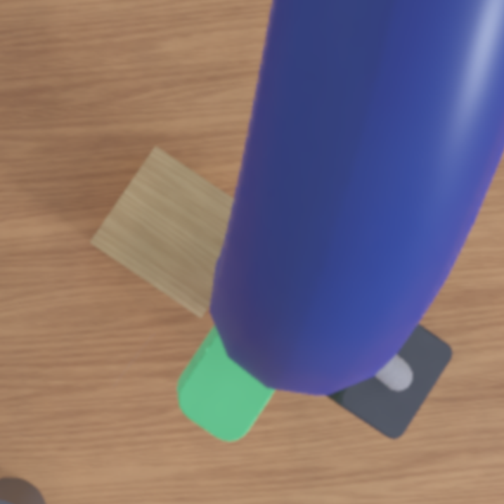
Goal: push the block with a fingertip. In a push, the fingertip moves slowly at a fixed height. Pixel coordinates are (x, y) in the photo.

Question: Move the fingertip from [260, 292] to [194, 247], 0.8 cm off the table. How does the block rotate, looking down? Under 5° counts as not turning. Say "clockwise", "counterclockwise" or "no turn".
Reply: no turn
